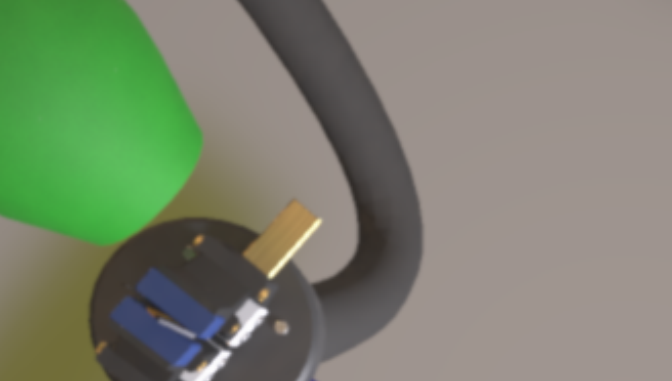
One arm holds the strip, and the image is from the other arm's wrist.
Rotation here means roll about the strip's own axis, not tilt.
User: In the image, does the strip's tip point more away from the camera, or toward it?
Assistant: Toward
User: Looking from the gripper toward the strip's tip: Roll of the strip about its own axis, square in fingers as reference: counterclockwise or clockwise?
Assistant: Clockwise
